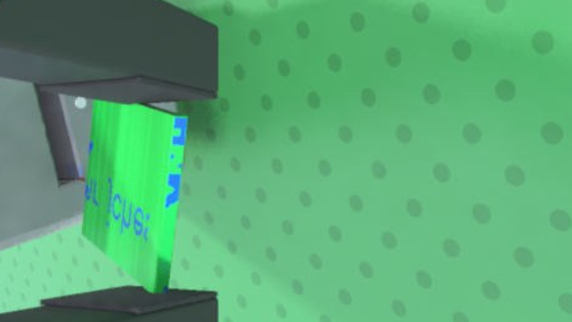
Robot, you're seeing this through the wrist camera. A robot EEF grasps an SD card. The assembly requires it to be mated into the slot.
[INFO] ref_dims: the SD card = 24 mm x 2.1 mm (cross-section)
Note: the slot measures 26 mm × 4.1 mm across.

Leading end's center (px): (93, 163)
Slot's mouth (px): (53, 109)
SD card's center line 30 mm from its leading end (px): (164, 204)
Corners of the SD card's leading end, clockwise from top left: (94, 89), (106, 90), (93, 233), (81, 233)
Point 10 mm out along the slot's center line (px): (81, 104)
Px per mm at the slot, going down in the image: 5.9
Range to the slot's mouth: 14.5 cm
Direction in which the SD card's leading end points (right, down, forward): [-0.39, -0.22, 0.90]
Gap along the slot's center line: 8.7 mm
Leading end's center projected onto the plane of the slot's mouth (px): (68, 164)
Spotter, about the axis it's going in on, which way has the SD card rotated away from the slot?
Clockwise
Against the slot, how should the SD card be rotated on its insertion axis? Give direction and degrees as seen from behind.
Anticlockwise 16°
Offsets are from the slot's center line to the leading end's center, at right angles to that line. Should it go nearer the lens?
Yes
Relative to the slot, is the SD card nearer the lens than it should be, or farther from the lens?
Farther
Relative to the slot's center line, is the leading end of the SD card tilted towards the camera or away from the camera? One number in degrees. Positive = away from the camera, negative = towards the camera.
+13
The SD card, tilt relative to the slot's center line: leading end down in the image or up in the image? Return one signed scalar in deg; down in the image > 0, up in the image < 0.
-11
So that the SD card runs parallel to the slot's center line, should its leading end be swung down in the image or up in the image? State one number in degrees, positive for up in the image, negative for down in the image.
-11
